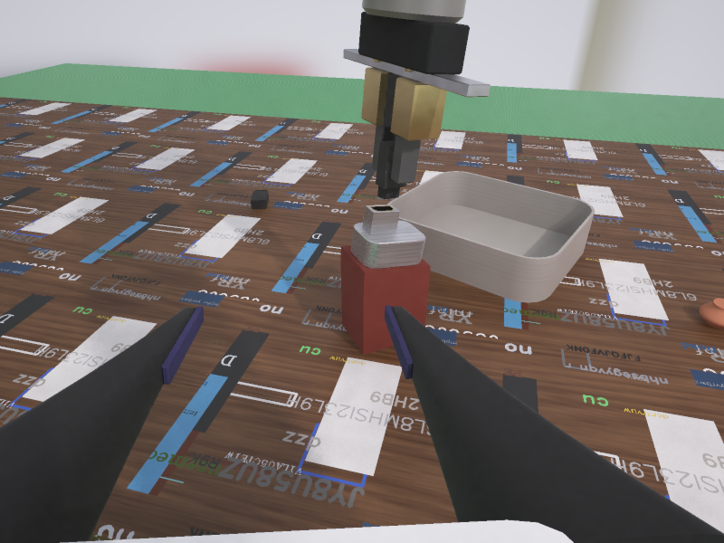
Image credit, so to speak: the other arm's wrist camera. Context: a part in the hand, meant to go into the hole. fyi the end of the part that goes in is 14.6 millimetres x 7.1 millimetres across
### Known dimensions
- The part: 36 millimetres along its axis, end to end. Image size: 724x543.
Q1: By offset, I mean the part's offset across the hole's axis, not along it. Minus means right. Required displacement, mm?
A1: 3 mm

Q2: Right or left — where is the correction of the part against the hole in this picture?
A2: Left
